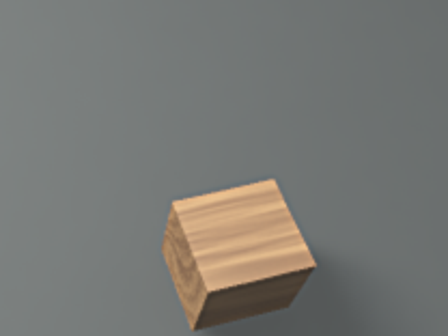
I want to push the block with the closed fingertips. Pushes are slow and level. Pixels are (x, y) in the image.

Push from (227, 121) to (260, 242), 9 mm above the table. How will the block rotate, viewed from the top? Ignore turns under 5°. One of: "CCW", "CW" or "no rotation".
CW
